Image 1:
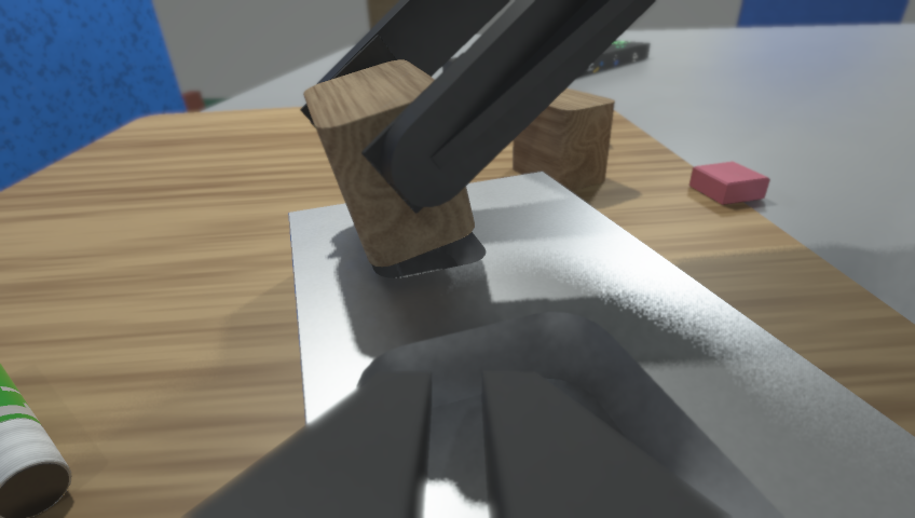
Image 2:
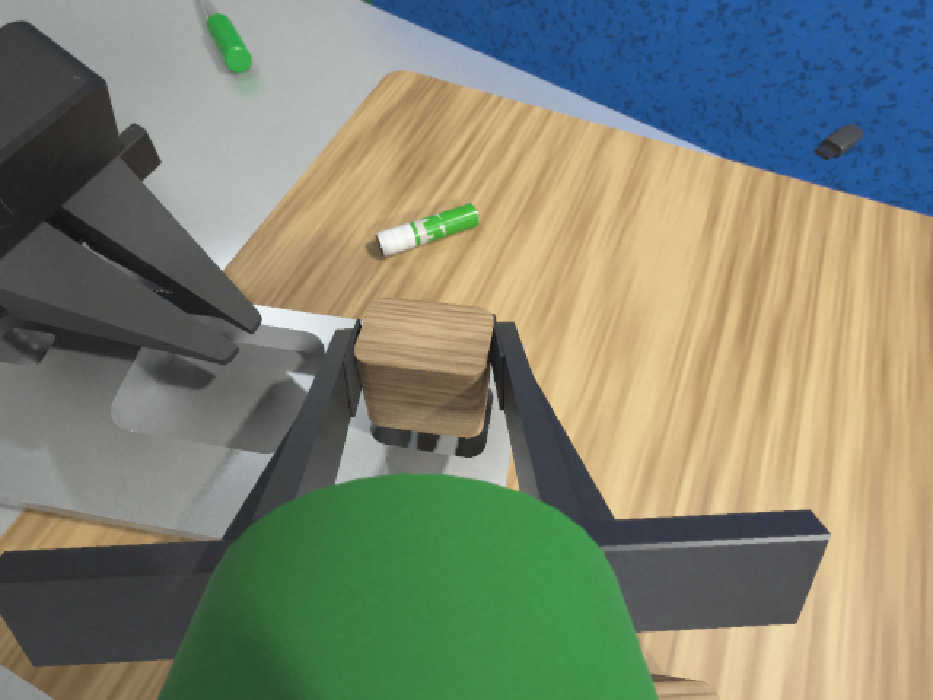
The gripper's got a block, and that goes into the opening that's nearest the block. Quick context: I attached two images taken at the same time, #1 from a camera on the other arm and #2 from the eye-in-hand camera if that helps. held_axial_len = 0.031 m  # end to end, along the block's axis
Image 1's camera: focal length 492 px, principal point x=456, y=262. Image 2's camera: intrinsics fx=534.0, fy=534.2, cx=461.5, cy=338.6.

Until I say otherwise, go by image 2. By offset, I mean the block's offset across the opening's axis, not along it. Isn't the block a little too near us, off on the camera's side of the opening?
No
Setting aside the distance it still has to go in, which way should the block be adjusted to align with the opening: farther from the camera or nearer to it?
Nearer
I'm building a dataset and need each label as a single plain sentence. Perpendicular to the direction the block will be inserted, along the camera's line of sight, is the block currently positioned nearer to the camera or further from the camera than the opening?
It is positioned further from the camera.
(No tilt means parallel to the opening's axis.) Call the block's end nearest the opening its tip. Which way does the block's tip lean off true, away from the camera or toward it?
Toward
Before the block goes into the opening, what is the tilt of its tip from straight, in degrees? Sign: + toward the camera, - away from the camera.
+11°
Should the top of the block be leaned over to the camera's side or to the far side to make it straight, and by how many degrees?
To the camera's side, 11 degrees.
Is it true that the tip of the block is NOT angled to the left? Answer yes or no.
no
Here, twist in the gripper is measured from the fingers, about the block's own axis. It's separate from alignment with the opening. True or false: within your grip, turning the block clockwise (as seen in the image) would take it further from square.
True
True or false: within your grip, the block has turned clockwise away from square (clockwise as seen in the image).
True
